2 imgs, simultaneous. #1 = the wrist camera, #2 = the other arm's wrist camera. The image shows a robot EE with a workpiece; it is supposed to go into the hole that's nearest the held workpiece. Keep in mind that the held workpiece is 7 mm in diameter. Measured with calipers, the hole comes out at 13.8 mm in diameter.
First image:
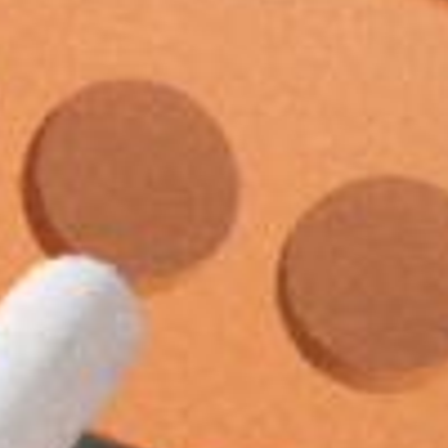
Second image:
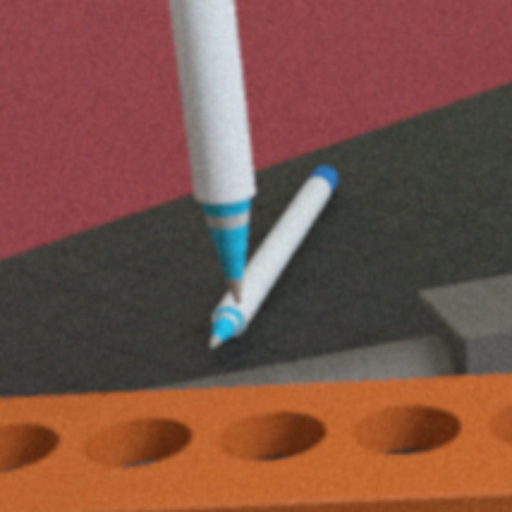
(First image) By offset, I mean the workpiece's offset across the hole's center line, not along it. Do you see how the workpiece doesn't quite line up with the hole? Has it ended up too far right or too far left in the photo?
It's ended up too far right.
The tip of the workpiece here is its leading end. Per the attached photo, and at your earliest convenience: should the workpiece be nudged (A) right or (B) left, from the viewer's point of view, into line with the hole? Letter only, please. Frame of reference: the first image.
B
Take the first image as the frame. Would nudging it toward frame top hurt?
No
